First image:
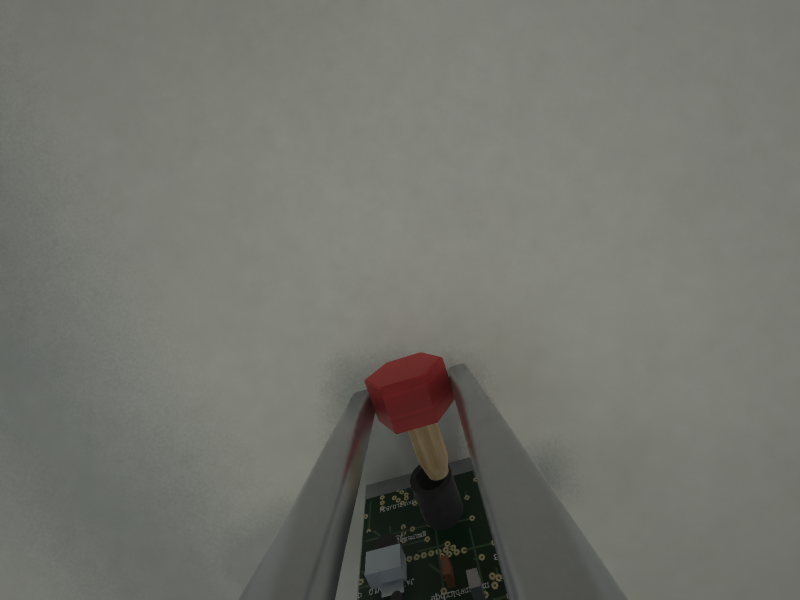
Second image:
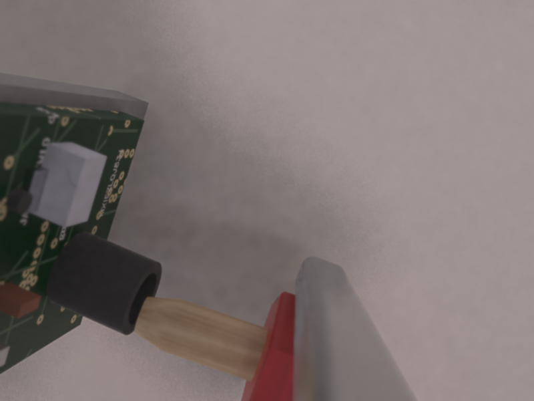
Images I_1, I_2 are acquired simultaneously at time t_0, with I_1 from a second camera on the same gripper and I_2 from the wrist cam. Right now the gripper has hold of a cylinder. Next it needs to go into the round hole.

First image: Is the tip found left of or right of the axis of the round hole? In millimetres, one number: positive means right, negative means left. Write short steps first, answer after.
Tip at (438, 473), round hole at (430, 476)
Gap along the axis ≈ 0.7 mm
Pushed straight in, it lands at (439, 474)
Its miss has a component of 8.6 px right
Scale that way ≈ 3.11 px/mm
Offset = 8.6 / 3.11 = 2.8 mm
Final answer: 2.8
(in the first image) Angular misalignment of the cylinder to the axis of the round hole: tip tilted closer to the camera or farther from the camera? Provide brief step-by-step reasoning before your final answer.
If it were straight, the cylinder would be seen about 45° from end-on
It's seen about 55° from end-on
Its rear end leans 55 - 45 = 10° farther from the camera, so its tip points closer to the camera
Final answer: closer
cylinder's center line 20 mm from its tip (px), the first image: (419, 417)
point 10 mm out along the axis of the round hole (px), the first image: (421, 452)
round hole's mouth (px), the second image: (143, 298)
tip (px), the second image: (141, 314)
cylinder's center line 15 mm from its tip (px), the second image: (220, 341)
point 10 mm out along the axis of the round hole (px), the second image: (193, 320)
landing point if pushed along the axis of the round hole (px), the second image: (137, 313)
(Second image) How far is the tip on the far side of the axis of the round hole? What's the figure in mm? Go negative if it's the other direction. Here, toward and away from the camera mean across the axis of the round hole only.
1.0
